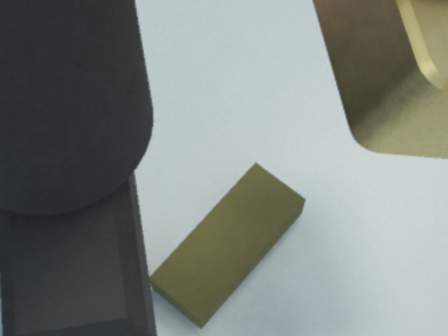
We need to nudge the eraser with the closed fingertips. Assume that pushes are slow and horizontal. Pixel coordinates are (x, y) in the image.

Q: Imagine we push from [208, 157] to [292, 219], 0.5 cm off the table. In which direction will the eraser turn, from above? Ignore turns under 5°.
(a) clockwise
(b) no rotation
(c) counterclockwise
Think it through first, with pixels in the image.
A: In the image, it goes mostly right.
The center of mass is at [229, 243].
The push's line passes above the center of mass.
Pushing right, above the center of mass, turns it clockwise.
Answer: a
